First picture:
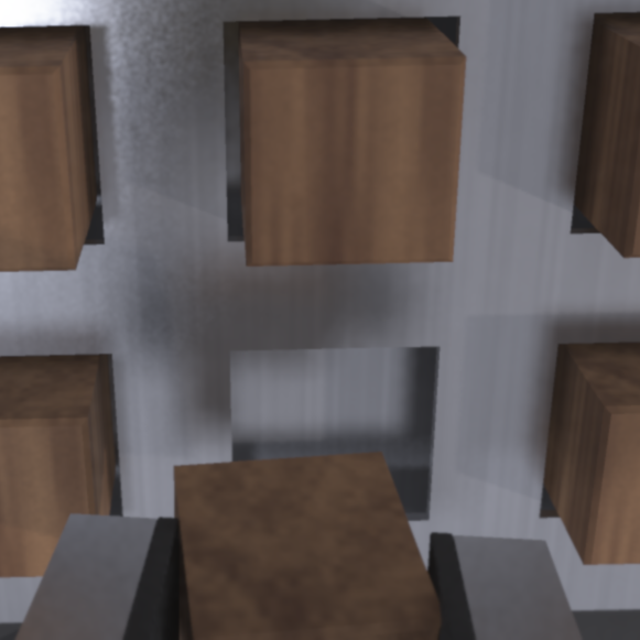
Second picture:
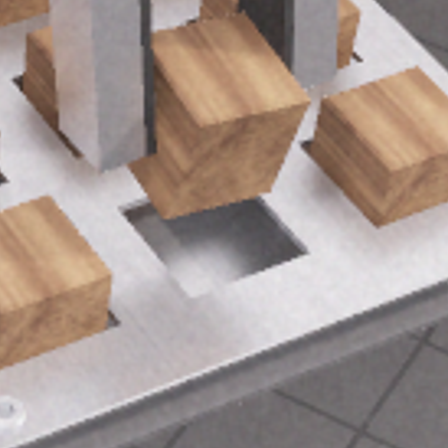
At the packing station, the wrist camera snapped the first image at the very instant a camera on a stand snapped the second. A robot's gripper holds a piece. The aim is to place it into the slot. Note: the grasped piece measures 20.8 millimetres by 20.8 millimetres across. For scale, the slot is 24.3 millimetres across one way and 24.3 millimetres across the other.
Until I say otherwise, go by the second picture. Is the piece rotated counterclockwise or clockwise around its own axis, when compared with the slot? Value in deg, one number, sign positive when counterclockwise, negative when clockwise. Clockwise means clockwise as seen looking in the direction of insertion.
-1
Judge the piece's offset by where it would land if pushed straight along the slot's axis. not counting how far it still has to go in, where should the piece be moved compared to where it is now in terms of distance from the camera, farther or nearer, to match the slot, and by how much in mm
farther, 4.7 mm
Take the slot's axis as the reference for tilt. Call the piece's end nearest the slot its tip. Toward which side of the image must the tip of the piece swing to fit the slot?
Right
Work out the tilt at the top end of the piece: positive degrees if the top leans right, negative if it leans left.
+9°
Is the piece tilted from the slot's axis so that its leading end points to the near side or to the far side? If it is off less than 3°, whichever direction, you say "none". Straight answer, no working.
none
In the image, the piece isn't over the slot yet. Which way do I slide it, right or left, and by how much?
Right, 6.5 mm
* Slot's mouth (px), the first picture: (333, 438)
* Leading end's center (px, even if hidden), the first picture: (274, 532)
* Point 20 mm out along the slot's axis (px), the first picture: (353, 545)
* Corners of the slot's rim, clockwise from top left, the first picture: (229, 350), (440, 346), (429, 520), (233, 524)
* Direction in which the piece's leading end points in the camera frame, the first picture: [-0.11, -0.48, 0.87]
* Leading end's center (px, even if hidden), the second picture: (185, 163)
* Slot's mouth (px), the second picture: (213, 230)
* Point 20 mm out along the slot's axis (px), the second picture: (228, 143)
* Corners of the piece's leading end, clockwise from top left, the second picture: (106, 134), (205, 111), (264, 193), (163, 219)
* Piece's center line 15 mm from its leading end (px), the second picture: (210, 98)
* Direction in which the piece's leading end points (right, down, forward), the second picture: [-0.18, 0.60, 0.78]
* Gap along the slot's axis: 18.2 mm
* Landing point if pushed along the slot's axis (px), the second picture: (172, 242)
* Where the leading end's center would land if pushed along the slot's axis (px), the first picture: (266, 437)
